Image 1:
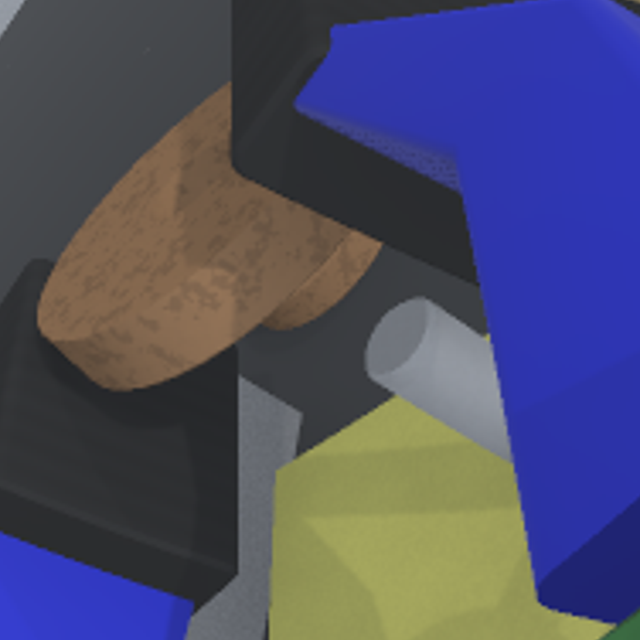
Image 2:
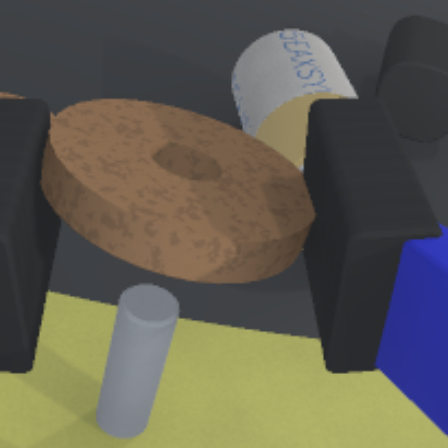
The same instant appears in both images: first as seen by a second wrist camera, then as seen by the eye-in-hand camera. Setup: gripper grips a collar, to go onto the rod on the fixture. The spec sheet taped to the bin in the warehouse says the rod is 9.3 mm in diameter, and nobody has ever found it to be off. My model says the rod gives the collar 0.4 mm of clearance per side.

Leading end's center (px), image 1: [241, 229]
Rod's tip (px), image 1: [396, 337]
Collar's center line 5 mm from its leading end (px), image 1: [203, 190]
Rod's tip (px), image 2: [150, 302]
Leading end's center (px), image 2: [172, 201]
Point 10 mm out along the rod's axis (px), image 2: [161, 255]
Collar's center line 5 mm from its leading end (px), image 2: [183, 170]
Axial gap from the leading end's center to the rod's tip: 19 mm
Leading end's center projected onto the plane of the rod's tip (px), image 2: [149, 299]
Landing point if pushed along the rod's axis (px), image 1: [394, 332]
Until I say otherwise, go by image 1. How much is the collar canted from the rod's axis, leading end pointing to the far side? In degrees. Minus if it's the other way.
-4
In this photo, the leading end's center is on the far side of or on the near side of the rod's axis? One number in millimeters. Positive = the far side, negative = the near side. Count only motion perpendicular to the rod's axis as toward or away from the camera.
+1
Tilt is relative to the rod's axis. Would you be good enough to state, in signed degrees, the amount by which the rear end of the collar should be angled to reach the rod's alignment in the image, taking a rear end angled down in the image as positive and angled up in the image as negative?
+10°
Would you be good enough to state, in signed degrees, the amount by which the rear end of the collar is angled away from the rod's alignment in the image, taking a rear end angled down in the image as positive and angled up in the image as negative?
-10°
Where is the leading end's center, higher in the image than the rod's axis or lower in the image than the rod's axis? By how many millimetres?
0 mm
